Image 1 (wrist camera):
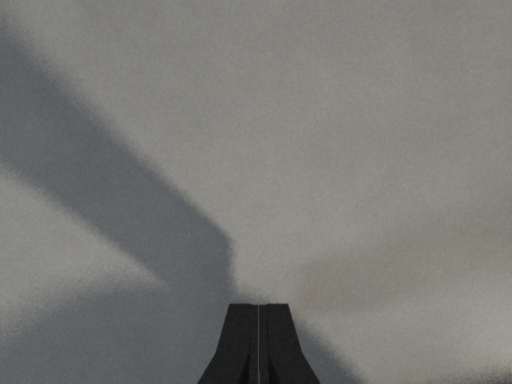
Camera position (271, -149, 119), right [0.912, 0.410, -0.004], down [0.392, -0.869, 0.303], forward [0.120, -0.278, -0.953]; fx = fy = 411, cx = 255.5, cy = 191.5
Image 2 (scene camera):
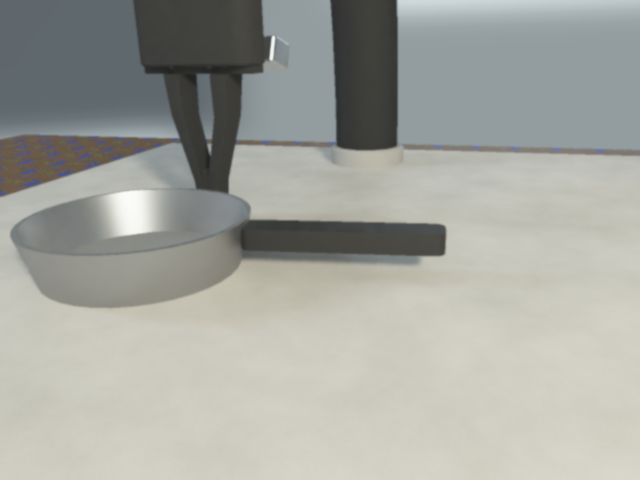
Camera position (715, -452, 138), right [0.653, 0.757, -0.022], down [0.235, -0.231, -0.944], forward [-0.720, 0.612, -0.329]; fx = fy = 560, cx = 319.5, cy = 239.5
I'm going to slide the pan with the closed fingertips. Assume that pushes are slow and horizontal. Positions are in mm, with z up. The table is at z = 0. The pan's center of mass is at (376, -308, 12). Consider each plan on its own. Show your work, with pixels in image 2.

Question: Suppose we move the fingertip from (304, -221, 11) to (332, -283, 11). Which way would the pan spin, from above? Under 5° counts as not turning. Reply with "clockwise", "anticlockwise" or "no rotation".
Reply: Center of mass: (156, 249)
Path: (214, 204) to (161, 227)
Looking along the push, its line passes 29 mm right of the center of mass.
Pushing on the right turns it counterclockwise.
Answer: anticlockwise

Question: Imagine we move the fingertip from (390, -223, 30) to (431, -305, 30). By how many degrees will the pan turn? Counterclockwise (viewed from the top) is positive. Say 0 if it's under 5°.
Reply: Center of mass: (156, 249)
Path: (269, 202) to (198, 242)
Looking along the push, its line passes 51 mm left of the center of mass.
Pushing on the left turns it clockwise.
Answer: -34

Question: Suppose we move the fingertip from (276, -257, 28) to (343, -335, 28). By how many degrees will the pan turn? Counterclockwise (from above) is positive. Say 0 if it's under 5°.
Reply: Center of mass: (156, 249)
Path: (158, 188) to (93, 225)
Looking along the push, its line passes 43 mm right of the center of mass.
Pushing on the right turns it counterclockwise.
Answer: 33
